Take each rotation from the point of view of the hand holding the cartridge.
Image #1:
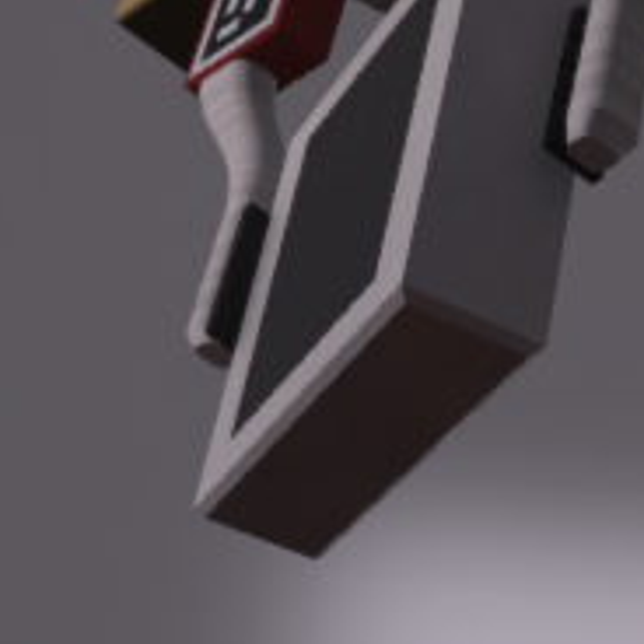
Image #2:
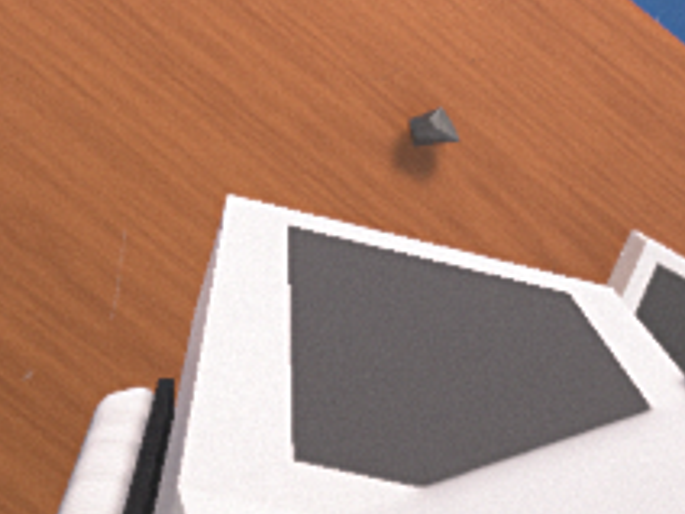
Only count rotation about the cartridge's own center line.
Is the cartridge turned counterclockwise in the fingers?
No
